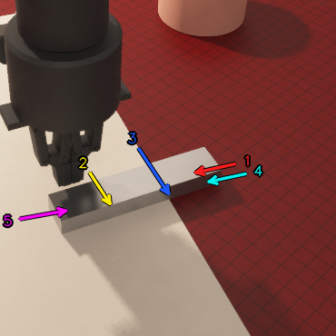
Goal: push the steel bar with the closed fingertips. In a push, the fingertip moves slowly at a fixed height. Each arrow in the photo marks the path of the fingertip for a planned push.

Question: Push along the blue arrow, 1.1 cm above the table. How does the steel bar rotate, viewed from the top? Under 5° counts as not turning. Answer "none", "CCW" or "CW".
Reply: CW
